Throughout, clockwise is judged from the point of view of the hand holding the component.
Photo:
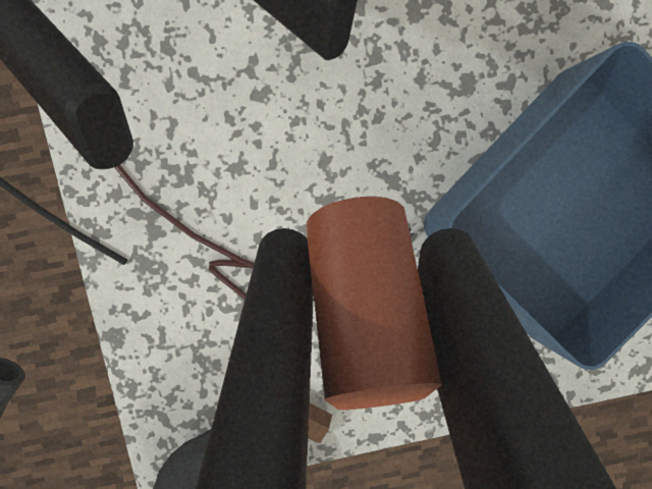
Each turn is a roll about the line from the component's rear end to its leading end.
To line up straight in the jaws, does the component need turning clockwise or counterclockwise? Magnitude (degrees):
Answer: 6° clockwise
